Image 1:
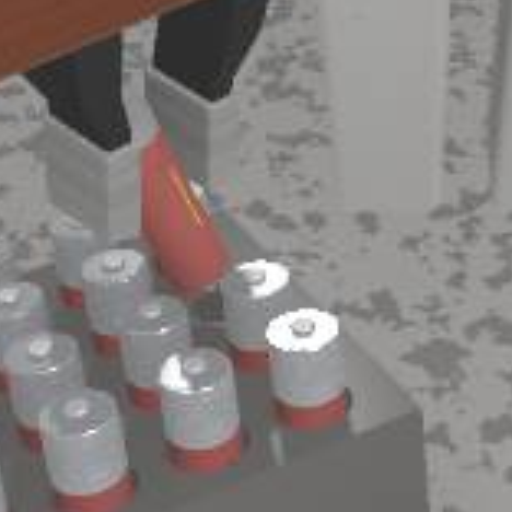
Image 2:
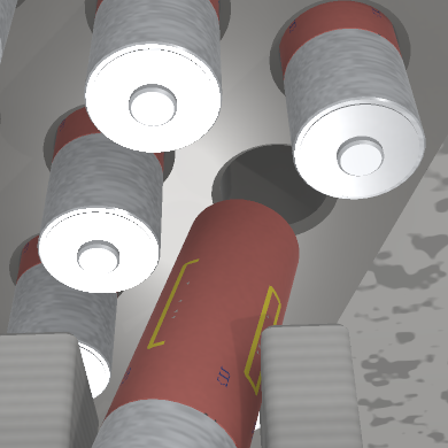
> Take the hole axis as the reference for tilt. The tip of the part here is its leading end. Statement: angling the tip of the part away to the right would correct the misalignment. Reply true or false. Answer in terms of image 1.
false
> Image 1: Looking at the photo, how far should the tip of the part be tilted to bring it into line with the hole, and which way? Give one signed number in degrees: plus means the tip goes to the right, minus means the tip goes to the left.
-17°
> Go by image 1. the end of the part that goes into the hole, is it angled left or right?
right
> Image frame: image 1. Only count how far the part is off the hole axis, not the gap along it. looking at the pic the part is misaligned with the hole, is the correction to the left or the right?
to the right
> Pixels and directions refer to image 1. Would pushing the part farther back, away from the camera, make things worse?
No
